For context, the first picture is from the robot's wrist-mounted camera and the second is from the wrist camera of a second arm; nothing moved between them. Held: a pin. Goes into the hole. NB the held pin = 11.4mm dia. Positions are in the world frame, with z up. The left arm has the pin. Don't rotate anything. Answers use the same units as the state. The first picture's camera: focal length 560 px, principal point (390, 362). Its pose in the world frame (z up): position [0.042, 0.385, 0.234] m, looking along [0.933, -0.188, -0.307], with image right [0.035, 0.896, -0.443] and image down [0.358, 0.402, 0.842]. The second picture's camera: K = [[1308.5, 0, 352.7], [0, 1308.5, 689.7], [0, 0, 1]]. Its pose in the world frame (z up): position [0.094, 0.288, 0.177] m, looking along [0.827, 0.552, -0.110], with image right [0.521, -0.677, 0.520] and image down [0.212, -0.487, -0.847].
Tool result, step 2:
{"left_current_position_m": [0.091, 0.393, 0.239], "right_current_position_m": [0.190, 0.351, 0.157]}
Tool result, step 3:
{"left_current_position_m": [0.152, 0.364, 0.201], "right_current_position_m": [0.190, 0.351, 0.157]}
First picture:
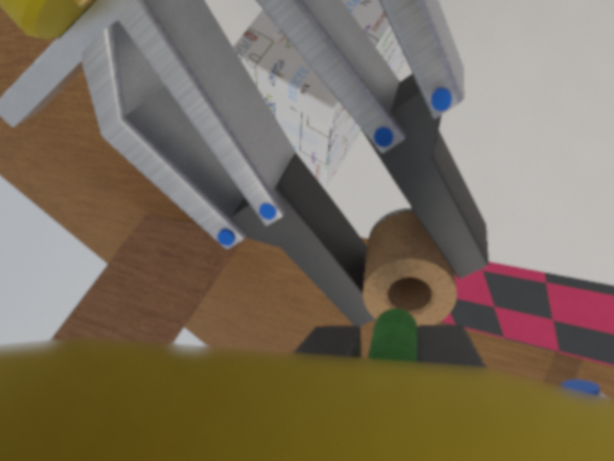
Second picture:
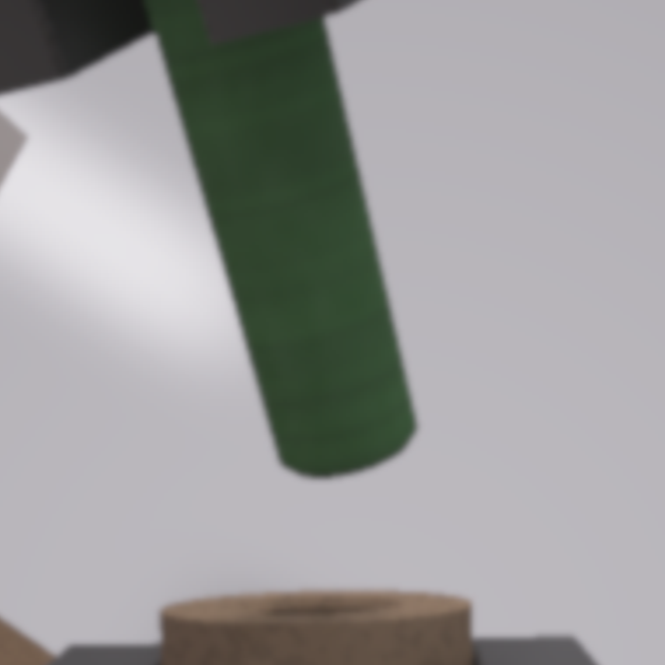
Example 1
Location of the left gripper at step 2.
[0.091, 0.393, 0.239]
